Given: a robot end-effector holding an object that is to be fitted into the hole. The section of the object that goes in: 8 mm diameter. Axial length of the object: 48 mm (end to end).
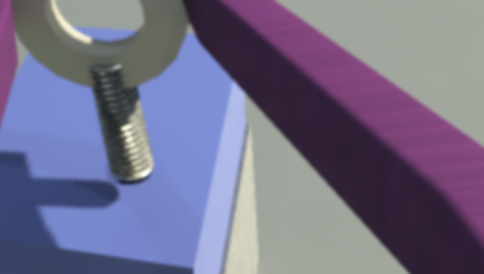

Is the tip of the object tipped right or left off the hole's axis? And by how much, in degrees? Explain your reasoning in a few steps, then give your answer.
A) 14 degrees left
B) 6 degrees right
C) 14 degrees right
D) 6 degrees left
Tip at (131, 167)
30 mm back along its center line: (100, 22)
If it were straight, that would be at (118, 20)
The difference has a component of 17.9 px left
At about 6.06 px/mm, that's 17.9 / 6.06 = 3.0 mm
Its back end leans asin(3.0 / 30) = 6° that way, so its tip points right
=> B
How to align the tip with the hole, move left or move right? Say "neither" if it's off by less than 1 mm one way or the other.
neither
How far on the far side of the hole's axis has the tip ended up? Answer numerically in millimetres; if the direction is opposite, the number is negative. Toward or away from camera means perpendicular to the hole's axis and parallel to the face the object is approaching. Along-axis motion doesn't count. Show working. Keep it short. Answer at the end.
Tip at (131, 167), hole at (127, 169)
Gap along the axis ≈ 6.4 mm
Pushed straight in, it lands at (134, 195)
Its miss has a component of 26.2 px toward the camera
Scale that way ≈ 3.5 px/mm
Offset = 26.2 / 3.5 = 7.5 mm
=> -7.5
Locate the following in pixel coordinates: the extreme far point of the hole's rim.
(126, 155)
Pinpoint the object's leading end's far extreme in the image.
(130, 153)
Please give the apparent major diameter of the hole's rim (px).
48
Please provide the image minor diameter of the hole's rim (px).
30
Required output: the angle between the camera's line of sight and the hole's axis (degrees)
52
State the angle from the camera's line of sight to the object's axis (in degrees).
52
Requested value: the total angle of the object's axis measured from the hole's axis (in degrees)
6
